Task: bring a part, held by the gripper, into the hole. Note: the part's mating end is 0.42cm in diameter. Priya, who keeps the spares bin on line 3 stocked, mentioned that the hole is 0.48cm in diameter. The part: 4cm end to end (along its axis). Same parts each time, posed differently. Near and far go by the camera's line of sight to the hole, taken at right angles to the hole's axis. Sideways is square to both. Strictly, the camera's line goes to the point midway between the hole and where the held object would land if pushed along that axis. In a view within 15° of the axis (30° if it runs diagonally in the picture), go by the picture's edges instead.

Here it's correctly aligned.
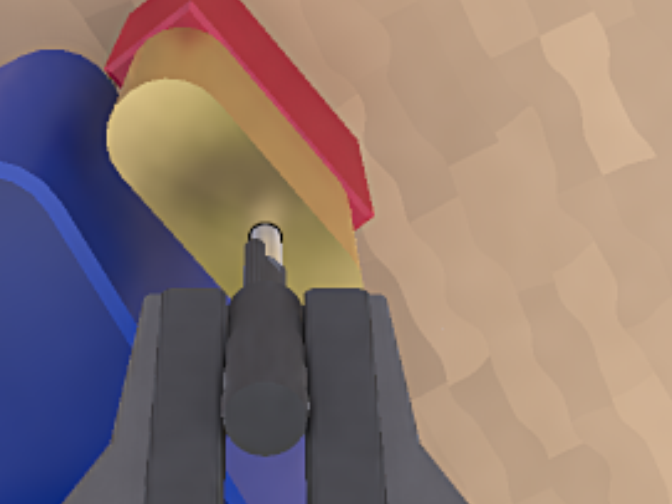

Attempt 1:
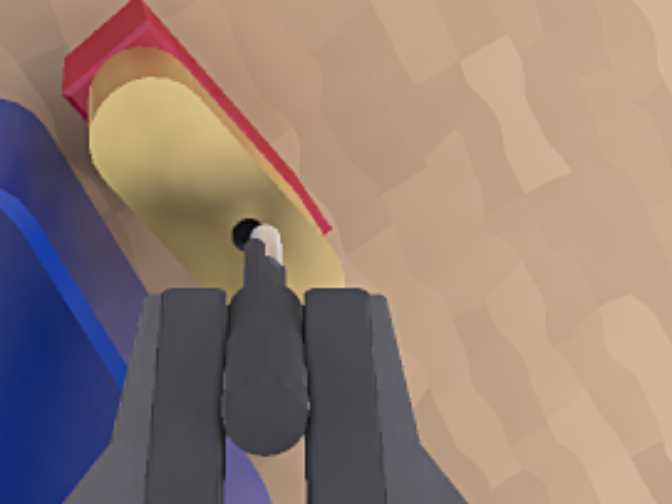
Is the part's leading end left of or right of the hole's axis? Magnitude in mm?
right, 1.9 mm
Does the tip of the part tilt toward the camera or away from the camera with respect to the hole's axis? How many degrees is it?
toward, 3°

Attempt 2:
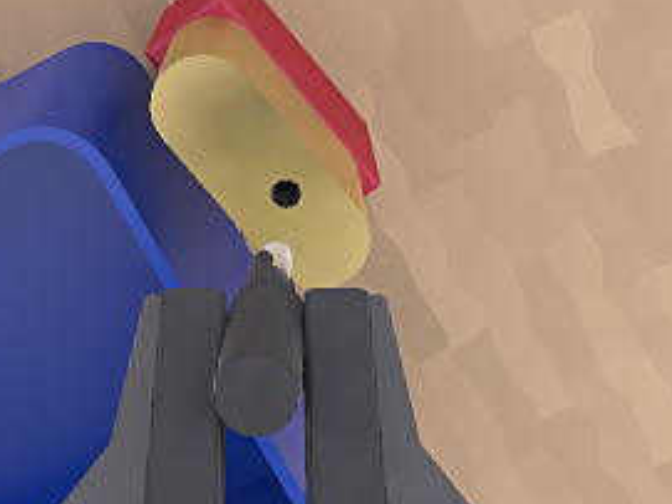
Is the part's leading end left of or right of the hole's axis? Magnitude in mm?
left, 1.4 mm
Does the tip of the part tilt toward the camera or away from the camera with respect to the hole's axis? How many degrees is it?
away, 6°
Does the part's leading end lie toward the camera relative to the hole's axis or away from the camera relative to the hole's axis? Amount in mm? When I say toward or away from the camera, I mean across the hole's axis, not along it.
toward, 1.1 mm

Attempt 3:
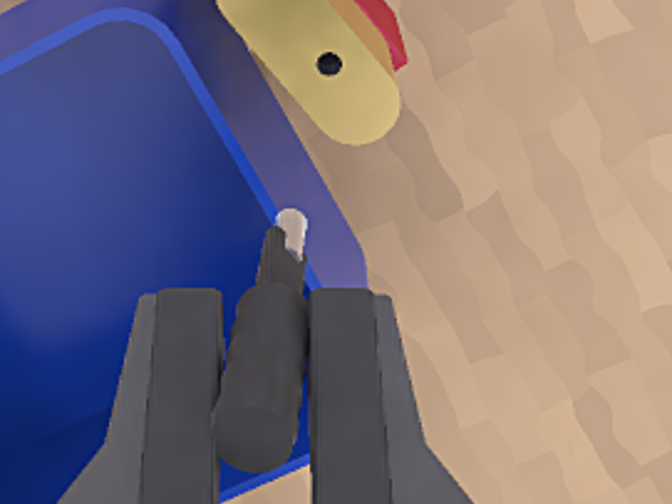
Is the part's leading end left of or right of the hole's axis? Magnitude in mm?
left, 6.8 mm
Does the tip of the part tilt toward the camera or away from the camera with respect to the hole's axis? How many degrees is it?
toward, 4°
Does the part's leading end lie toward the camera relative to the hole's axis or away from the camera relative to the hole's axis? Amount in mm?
away, 0.1 mm

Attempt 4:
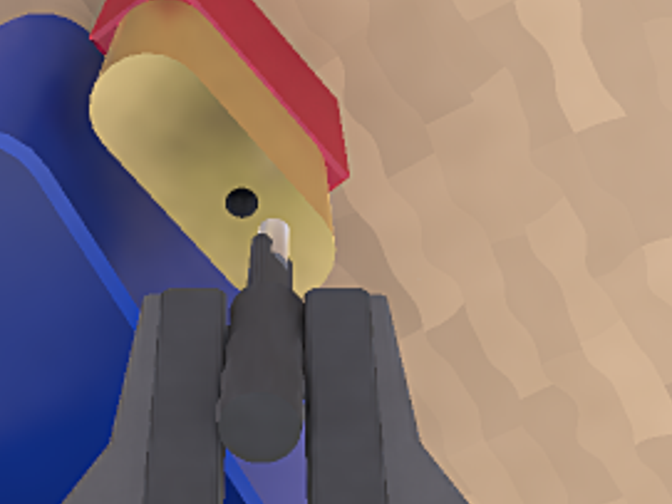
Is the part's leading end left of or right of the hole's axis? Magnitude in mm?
right, 4.5 mm
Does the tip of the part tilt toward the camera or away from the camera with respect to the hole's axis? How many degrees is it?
0°
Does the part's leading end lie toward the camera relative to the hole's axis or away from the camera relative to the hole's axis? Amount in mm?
toward, 0.2 mm

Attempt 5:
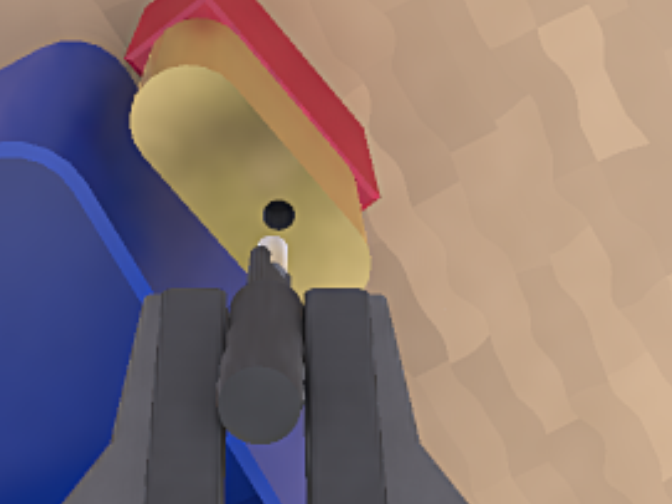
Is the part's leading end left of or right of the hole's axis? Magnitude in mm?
left, 1.0 mm
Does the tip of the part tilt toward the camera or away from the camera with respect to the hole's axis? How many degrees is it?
away, 4°
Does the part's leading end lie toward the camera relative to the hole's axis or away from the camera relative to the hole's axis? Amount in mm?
away, 0.3 mm

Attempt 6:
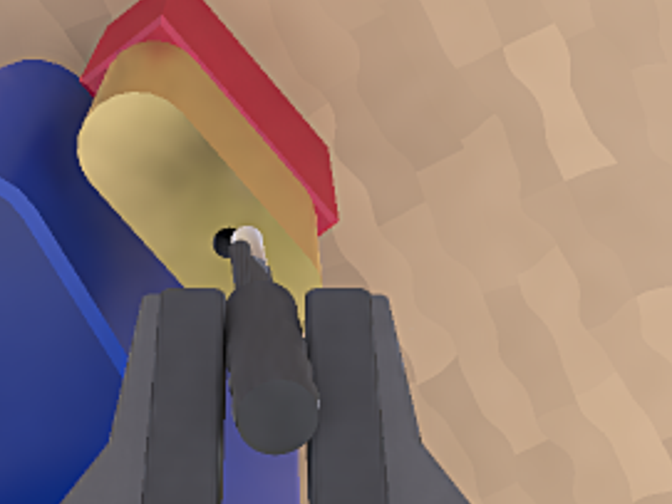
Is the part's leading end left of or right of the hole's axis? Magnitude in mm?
right, 2.4 mm
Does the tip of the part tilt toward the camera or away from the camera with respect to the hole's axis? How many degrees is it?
away, 1°
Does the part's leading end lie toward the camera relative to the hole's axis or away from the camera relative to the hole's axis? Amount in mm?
toward, 4.3 mm

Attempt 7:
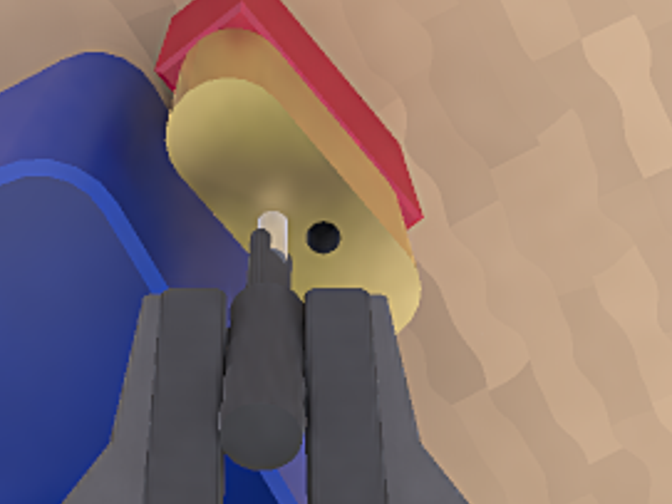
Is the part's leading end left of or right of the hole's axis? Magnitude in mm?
left, 6.7 mm
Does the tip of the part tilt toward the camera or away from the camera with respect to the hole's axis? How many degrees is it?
toward, 7°
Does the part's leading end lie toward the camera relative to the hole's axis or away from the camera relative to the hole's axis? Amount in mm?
toward, 2.6 mm
